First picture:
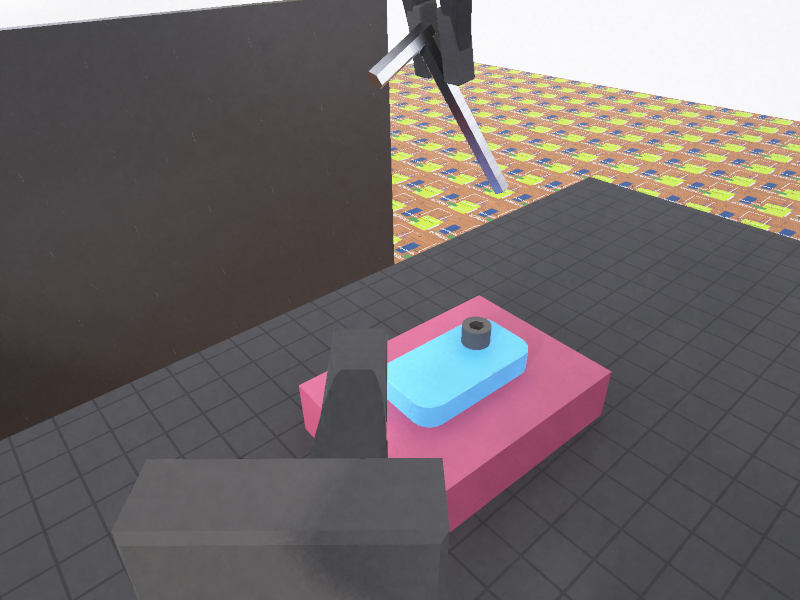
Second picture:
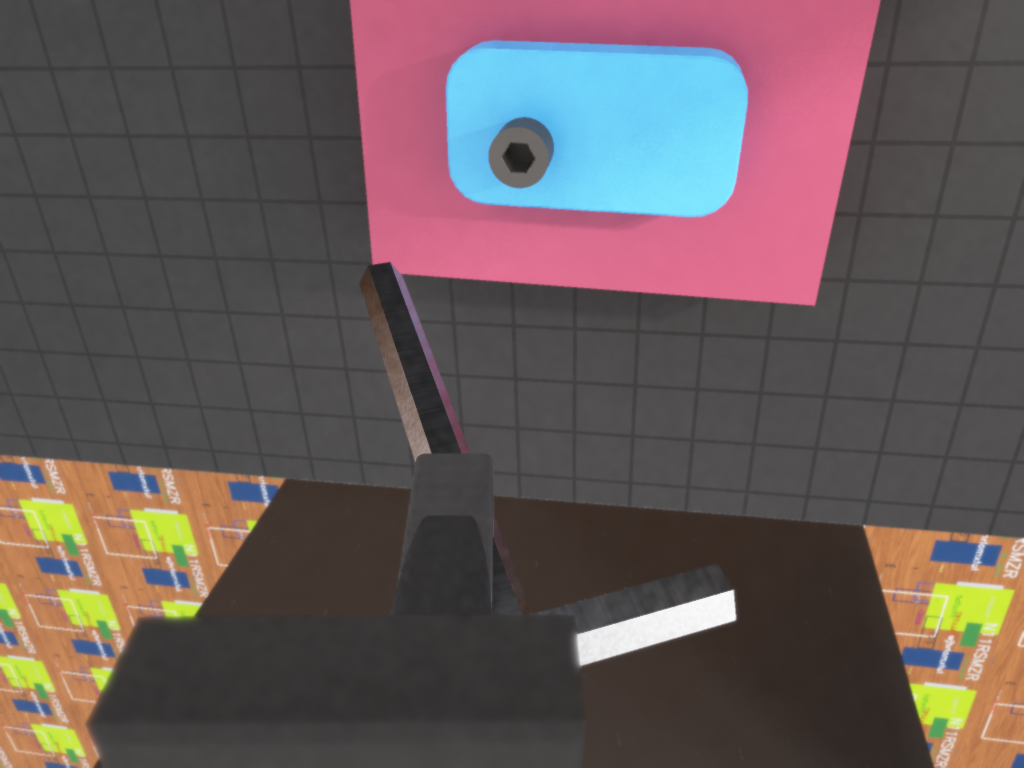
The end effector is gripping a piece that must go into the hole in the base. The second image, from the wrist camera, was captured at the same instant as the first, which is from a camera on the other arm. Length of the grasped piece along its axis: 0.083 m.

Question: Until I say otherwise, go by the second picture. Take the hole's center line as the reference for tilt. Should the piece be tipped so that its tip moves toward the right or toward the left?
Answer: Its tip should move toward the right.
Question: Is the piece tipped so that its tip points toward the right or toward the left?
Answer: Its tip points toward the left.
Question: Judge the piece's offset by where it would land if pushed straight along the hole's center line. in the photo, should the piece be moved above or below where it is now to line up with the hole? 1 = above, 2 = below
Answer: 1
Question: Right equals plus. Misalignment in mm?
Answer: -14.1 mm
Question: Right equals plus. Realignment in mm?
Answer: 14.1 mm
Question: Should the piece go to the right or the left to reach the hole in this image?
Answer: The right
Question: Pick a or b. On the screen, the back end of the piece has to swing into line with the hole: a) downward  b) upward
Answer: b
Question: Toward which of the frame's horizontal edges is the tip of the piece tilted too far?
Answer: Toward the top edge
